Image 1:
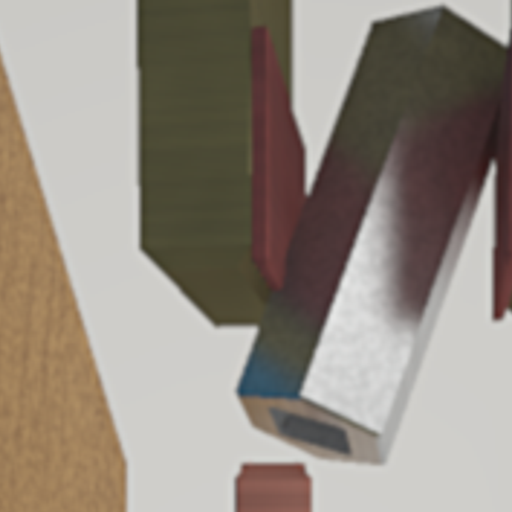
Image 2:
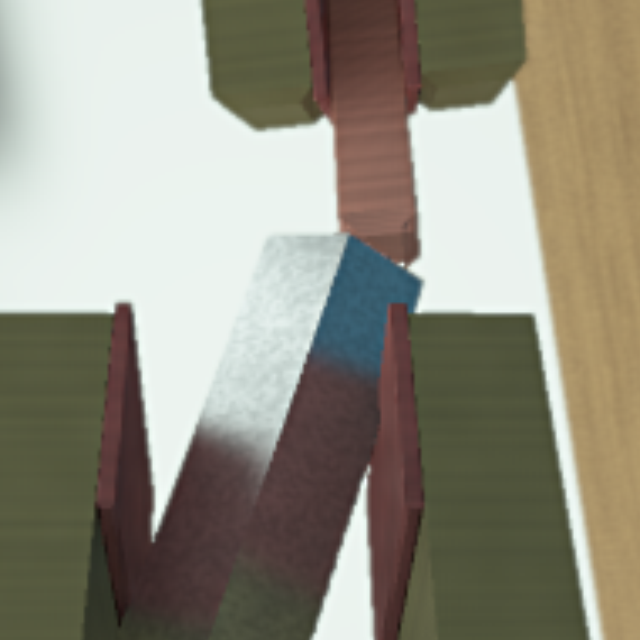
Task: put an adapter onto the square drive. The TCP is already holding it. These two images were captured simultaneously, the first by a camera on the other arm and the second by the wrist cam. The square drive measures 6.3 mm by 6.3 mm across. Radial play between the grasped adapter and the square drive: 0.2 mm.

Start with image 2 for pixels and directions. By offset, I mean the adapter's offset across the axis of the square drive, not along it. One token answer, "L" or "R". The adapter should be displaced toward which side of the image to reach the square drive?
R
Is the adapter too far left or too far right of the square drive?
left
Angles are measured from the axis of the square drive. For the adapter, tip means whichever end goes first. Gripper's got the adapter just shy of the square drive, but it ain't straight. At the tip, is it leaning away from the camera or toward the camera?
Toward
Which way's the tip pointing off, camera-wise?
Toward the camera.
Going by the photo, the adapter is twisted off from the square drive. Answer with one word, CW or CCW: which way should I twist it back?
CCW
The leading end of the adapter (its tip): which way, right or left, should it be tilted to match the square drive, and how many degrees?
Left, 19°
